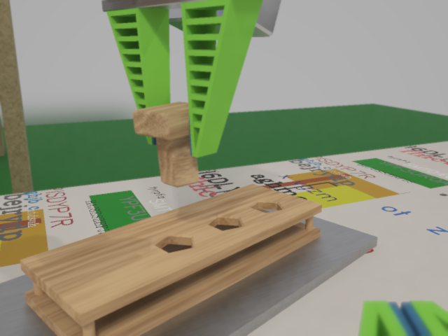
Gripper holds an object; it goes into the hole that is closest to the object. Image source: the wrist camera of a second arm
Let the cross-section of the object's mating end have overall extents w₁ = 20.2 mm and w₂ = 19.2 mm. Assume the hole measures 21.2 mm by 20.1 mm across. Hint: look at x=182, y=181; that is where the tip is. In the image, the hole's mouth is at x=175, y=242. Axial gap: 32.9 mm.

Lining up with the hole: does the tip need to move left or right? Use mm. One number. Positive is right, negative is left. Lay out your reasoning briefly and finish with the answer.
Tip at x=182, y=181, hole at x=175, y=242
Gap along the axis ≈ 32.9 mm
Pushed straight in, it lands at x=183, y=239
Its miss has a component of 8.2 px right
Scale that way ≈ 1.87 px/mm
Offset = 8.2 / 1.87 = 4.4 mm
=> -4.4
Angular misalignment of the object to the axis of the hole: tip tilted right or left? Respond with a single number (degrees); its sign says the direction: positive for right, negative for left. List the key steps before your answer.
Tip at x=182, y=181
30 mm back along its center line: x=175, y=124
If it were straight, that would be at x=180, y=124
The difference has a component of 4.8 px left
At about 2.01 px/mm, that's 4.8 / 2.01 = 2.4 mm
Its upper end leans asin(2.4 / 30) = 5° that way, so its tip points right
=> 5
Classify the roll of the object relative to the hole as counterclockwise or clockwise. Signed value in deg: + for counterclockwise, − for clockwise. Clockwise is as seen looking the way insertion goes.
-1
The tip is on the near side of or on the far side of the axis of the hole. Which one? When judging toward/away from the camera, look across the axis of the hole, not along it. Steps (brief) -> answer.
Tip at x=182, y=181, hole at x=175, y=242
Gap along the axis ≈ 32.9 mm
Pushed straight in, it lands at x=183, y=239
Its miss has a component of 2.7 px to the far side
Scale that way ≈ 0.81 px/mm
Offset = 2.7 / 0.81 = 3.3 mm
=> far side
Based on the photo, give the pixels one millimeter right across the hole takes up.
1.9
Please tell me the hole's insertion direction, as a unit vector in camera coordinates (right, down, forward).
[-0.01, 0.96, 0.27]
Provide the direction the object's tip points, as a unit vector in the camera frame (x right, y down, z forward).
[0.07, 0.95, 0.29]
